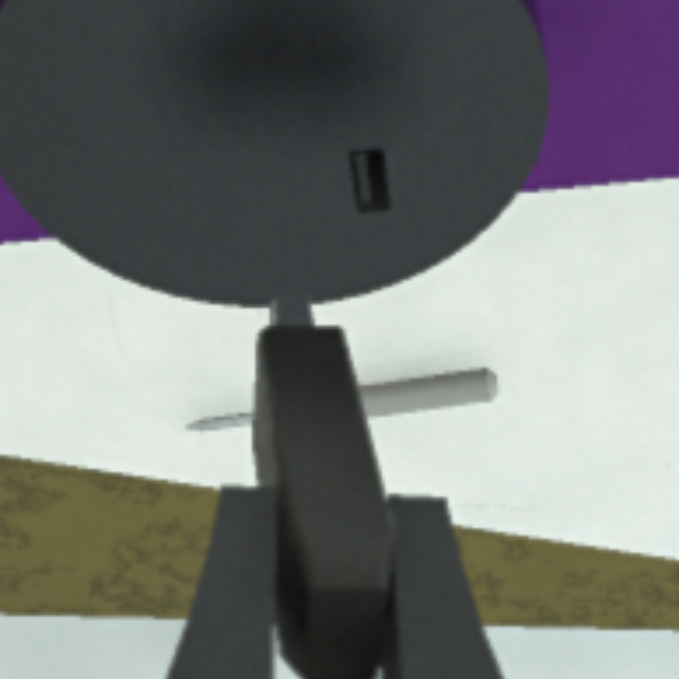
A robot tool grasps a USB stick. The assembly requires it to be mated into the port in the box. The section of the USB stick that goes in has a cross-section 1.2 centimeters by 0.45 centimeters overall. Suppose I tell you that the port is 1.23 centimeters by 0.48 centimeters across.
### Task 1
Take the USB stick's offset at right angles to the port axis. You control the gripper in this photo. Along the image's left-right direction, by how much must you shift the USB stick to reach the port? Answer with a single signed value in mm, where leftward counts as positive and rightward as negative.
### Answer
-10.9 mm

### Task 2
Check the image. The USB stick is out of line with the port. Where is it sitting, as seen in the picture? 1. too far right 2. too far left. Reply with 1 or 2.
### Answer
2

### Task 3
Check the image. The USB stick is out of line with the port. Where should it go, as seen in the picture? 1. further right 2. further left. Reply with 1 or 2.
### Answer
1

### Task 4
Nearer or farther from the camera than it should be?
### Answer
nearer

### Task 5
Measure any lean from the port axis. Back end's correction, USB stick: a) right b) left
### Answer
b

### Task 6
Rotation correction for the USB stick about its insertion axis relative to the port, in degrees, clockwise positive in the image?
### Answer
-12

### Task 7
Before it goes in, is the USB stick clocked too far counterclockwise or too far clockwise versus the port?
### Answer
clockwise

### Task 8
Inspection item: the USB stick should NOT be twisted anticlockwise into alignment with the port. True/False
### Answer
False

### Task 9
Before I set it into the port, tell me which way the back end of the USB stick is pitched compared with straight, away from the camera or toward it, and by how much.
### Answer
Toward the camera by 20°

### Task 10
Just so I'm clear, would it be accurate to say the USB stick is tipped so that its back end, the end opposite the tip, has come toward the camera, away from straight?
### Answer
Yes
